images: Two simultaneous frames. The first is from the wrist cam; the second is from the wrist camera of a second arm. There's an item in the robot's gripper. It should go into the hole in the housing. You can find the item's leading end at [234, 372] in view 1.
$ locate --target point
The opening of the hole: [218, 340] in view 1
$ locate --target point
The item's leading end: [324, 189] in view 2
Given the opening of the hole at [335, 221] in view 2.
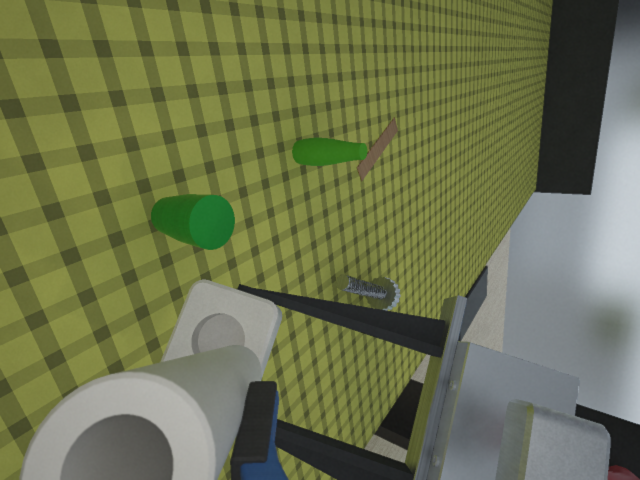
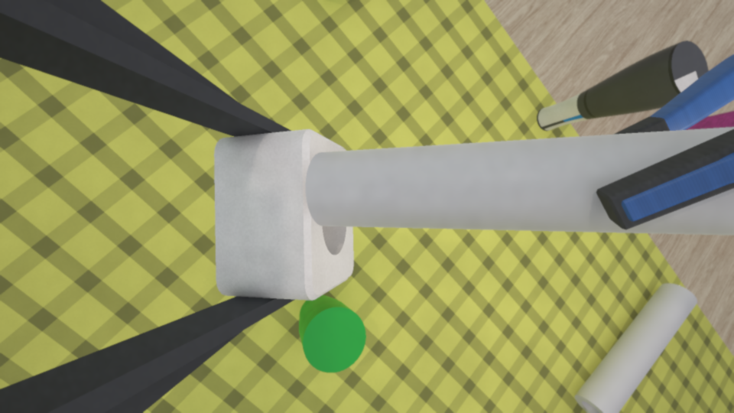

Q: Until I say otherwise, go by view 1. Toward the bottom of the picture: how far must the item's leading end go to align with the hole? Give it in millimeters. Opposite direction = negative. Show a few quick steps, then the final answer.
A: Tip at [234, 372], hole at [218, 340]
Gap along the axis ≈ 1.0 mm
Pushed straight in, it lands at [234, 372]
Its miss has a component of 32.3 px toward the bottom of the picture
Scale that way ≈ 2.24 px/mm
Offset = 32.3 / 2.24 = 14.4 mm
Answer: -14.4
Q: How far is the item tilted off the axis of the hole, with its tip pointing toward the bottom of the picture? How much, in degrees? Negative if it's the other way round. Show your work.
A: Tip at [234, 372]
50 mm back along its center line: [216, 387]
If it were straight, that would be at [205, 389]
The difference has a component of 1.3 px toward the top of the picture
At about 3.2 px/mm, that's 1.3 / 3.2 = 0.4 mm
Its back end leans asin(0.4 / 50) = 0° that way
Answer: 0
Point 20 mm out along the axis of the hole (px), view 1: [207, 341]
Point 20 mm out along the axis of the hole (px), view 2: [387, 220]
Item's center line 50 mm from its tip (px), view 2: [481, 186]
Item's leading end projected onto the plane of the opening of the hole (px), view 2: [321, 189]
